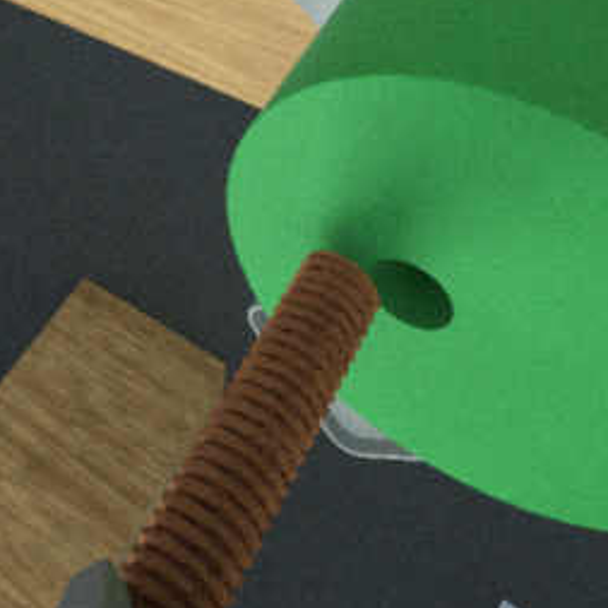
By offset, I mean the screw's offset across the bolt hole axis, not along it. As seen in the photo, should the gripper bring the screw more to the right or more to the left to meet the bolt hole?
It should bring it more to the right.

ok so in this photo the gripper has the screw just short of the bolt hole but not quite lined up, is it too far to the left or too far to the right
too far to the left

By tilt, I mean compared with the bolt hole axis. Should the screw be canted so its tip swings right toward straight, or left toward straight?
Left

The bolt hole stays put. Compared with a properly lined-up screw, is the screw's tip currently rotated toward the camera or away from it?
The tip is rotated 5° toward the camera.

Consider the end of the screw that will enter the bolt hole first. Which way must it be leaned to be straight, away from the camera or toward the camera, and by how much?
Away from the camera, 5°

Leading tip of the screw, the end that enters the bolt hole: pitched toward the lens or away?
Toward the lens
